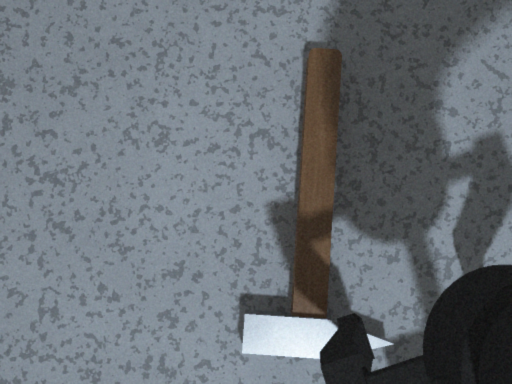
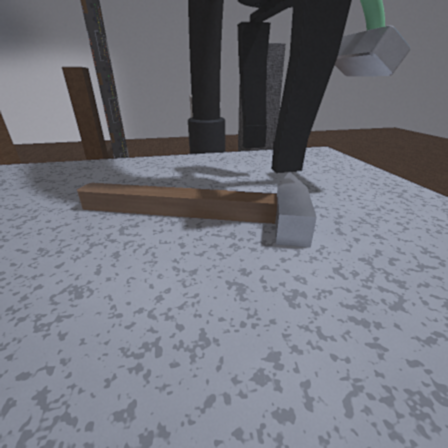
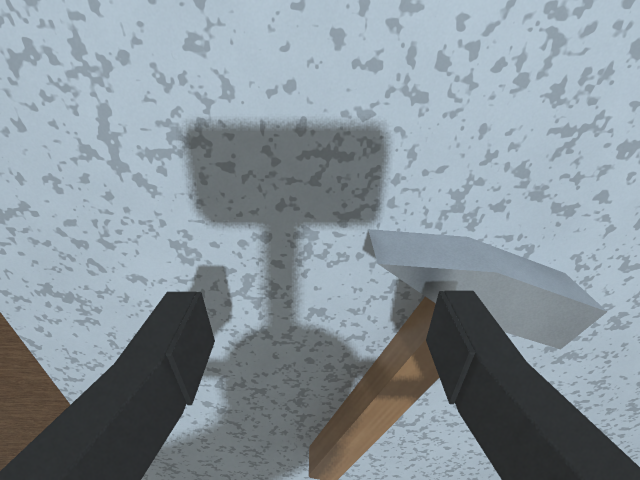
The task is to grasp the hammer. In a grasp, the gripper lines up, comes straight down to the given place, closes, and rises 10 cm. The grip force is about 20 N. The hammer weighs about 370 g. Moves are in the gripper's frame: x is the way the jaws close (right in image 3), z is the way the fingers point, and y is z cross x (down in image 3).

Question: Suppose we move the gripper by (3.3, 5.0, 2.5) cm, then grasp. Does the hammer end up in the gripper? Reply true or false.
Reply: true

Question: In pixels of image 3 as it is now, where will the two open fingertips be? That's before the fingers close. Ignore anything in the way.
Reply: (309, 350) and (461, 349)

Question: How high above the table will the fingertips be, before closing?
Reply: 0.8 cm

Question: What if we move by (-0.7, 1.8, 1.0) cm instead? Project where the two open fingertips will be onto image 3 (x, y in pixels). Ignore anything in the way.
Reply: (207, 329) and (397, 329)
